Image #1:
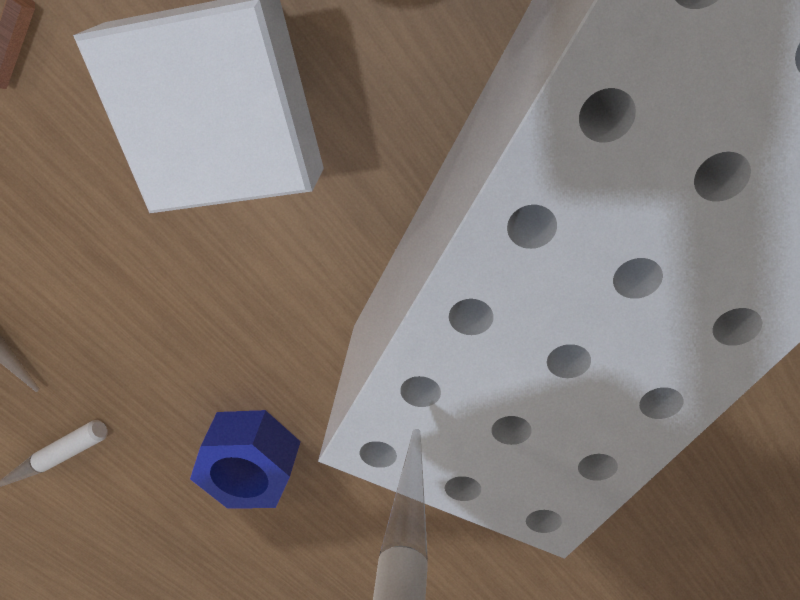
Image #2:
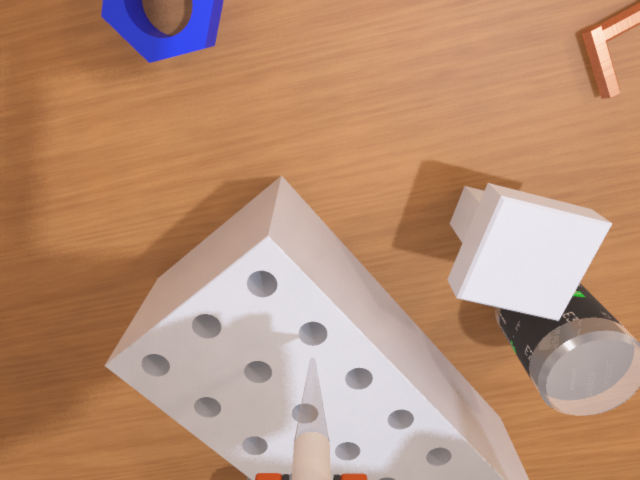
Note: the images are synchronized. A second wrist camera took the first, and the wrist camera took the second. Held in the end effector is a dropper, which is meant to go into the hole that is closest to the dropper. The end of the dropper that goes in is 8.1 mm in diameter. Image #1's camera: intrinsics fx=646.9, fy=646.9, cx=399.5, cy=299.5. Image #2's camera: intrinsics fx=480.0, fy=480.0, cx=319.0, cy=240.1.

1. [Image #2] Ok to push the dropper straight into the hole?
Yes. It's lined up and straight, so guide it straight in.
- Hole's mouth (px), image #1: (420, 391)
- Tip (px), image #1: (416, 431)
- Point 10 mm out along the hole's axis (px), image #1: (417, 424)
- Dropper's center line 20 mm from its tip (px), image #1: (408, 511)
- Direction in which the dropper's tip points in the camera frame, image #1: [0.10, -0.55, 0.83]
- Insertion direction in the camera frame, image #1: [0.10, -0.55, 0.83]
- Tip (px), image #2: (312, 359)
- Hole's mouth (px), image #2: (312, 333)
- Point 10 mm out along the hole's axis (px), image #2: (312, 354)
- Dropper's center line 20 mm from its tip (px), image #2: (312, 411)
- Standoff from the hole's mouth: 12.2 mm
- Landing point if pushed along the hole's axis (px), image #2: (312, 334)
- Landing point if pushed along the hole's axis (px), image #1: (420, 391)
